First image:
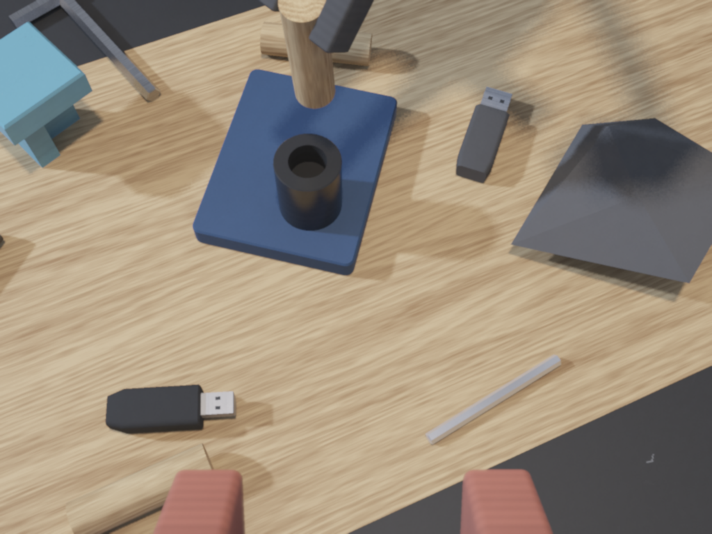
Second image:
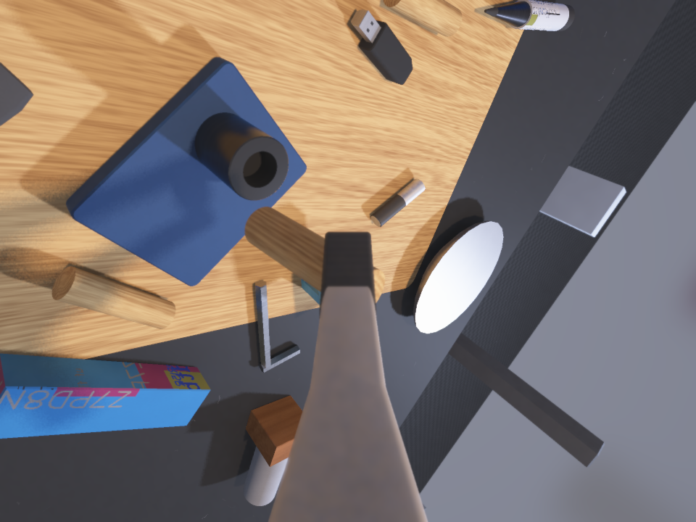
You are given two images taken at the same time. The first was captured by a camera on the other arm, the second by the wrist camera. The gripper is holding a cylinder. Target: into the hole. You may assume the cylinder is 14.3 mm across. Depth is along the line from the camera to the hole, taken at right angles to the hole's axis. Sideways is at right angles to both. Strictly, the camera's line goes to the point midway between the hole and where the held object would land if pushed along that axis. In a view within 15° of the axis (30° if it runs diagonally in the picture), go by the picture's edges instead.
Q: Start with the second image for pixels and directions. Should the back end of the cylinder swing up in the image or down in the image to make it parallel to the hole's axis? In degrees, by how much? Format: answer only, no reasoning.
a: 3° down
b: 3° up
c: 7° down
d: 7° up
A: c

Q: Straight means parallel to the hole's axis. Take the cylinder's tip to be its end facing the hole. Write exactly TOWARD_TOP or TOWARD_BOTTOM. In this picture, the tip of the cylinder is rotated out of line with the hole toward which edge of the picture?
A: TOWARD_BOTTOM
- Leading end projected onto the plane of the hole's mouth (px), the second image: x=232, y=199

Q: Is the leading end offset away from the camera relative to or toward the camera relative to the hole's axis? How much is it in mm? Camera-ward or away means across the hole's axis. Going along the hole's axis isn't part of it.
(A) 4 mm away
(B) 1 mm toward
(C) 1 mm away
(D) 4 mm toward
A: B

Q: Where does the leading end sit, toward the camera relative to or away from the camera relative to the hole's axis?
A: Toward
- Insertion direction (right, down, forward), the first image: [-0.01, 0.43, 0.90]
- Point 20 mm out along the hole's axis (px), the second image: x=289, y=191
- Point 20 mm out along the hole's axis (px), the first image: x=305, y=129
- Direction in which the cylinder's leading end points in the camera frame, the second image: [-0.71, -0.42, 0.56]

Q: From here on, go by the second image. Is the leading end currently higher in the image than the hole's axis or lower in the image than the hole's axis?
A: Lower

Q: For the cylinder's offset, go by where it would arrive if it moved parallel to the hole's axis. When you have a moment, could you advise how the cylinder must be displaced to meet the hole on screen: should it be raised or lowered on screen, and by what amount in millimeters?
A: Raised, 15 mm
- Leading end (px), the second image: x=262, y=226
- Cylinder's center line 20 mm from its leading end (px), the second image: x=300, y=250
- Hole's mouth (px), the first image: x=307, y=161
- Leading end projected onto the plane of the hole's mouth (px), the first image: x=317, y=127
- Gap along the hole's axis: 22 mm

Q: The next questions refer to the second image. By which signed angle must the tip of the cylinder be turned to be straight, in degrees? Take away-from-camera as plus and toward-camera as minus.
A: +2°
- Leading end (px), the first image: x=315, y=90
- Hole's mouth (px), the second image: x=260, y=169
